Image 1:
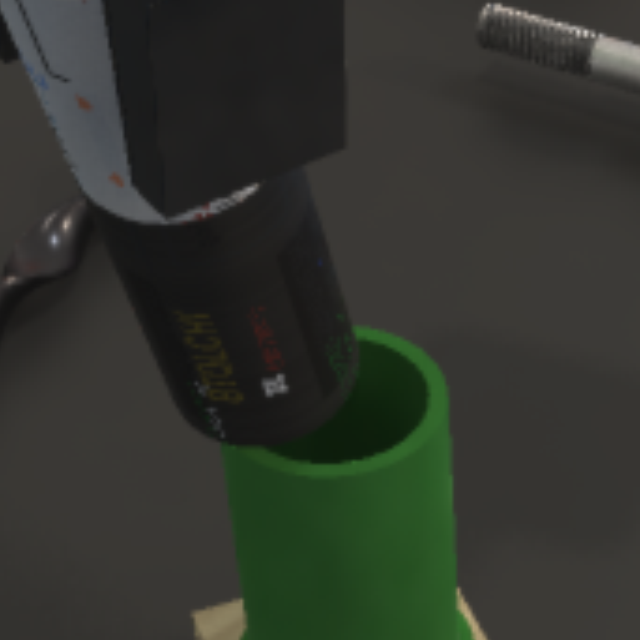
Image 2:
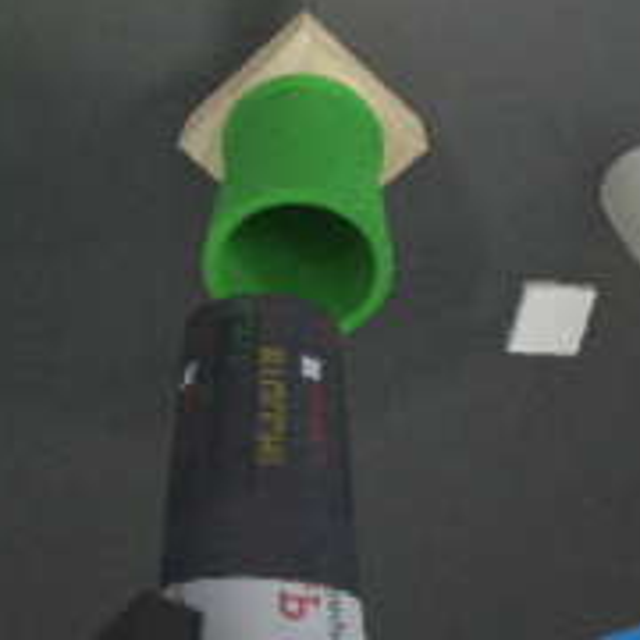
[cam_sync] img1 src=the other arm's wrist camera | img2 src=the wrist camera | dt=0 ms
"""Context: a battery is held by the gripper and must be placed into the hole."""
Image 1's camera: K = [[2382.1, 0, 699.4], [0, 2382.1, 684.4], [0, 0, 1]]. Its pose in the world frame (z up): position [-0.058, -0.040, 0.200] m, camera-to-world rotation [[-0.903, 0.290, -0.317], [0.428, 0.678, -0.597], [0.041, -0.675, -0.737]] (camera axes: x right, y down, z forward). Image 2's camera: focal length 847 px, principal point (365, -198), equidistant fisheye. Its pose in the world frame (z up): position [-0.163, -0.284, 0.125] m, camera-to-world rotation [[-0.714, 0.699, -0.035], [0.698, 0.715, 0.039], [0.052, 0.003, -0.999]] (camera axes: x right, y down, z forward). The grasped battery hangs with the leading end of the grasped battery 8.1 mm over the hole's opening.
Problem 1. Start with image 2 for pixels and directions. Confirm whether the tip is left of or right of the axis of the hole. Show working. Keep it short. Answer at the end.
Tip at (263, 337), hole at (297, 269)
Gap along the axis ≈ 8.1 mm
Pushed straight in, it lands at (266, 305)
Its miss has a component of 28.2 px left
Scale that way ≈ 7.2 px/mm
Offset = 28.2 / 7.2 = 3.9 mm
Answer: left
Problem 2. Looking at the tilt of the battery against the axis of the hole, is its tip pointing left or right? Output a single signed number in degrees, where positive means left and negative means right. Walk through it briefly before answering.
Tip at (263, 337)
30 mm back along its center line: (259, 535)
If it were straight, that would be at (249, 493)
The difference has a component of 11.7 px right
At about 9.48 px/mm, that's 11.7 / 9.48 = 1.2 mm
Its rear end leans asin(1.2 / 30) = 2° that way, so its tip points left
Answer: 2
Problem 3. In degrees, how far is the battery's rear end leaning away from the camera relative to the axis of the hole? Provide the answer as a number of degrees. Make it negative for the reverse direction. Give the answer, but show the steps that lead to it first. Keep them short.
Tip at (263, 337)
30 mm back along its center line: (259, 535)
If it were straight, that would be at (249, 493)
The difference has a component of 48.7 px away from the camera
At about 5.56 px/mm, that's 48.7 / 5.56 = 8.8 mm
Its rear end leans asin(8.8 / 30) = 17° that way, so its tip points toward the camera
Answer: 17
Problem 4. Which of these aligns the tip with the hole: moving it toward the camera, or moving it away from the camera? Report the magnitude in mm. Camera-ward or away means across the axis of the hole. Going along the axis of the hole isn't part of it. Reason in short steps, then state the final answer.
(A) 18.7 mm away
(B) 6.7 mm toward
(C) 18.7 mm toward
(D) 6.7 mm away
Image 2: tip at (263, 337), hole at (297, 269)
Image 1: tip at (264, 367), hole at (332, 398)
Let g be the gap along the axis, d the offset away from image 2's camera, and s the offset to the right in image 2
s ≈ -3.9 mm
In image 2 it looks 9.9 mm out along the axis: 0.53 g + 0.85 d + 0.03 s = 9.9
In image 1 it looks 3.9 mm out along the axis: 0.76 g - 0.54 d - 0.36 s = 3.9
Solving: g = 8.1 mm, d = 6.7 mm
Answer: B
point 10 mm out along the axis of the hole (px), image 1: (325, 329)
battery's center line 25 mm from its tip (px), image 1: (212, 228)
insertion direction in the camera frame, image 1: [-0.04, 0.67, 0.74]
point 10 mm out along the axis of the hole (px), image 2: (296, 308)
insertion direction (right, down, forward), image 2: [-0.05, 0.00, 1.00]
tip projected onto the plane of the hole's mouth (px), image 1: (271, 423)
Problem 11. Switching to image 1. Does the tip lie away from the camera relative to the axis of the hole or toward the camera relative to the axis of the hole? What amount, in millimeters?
toward, 3.3 mm
